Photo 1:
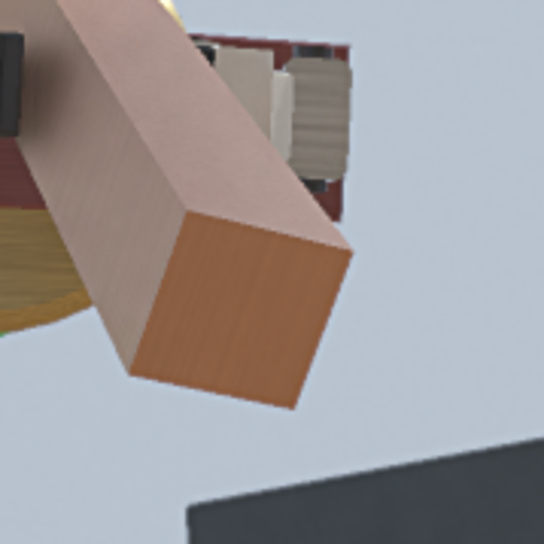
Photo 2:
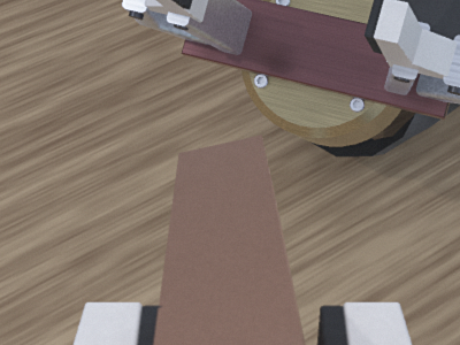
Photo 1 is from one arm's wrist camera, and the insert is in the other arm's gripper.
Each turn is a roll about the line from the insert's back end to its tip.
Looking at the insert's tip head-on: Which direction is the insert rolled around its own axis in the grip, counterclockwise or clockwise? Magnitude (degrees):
12 degrees clockwise

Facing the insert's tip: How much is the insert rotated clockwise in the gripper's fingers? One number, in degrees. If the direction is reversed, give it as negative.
12

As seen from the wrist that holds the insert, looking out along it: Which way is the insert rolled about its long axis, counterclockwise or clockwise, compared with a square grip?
counterclockwise

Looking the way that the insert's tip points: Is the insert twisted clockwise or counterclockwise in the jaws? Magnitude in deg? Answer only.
12 degrees counterclockwise
